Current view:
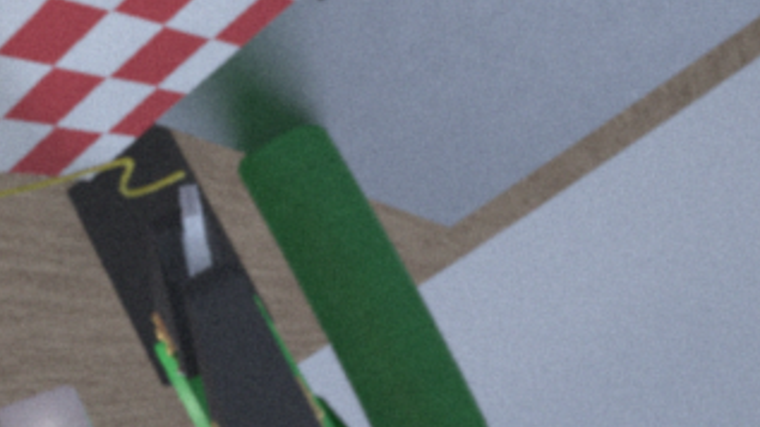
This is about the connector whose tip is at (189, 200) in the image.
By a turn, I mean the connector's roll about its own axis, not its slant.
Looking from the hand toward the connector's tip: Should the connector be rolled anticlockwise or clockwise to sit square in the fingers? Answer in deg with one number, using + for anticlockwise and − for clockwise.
-21
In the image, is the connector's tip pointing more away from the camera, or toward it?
toward
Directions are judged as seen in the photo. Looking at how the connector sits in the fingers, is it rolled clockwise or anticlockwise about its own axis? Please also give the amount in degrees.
clockwise, 21 degrees
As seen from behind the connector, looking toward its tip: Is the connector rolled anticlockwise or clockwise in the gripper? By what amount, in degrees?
anticlockwise, 21 degrees
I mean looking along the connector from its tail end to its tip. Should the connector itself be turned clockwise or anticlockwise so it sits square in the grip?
clockwise
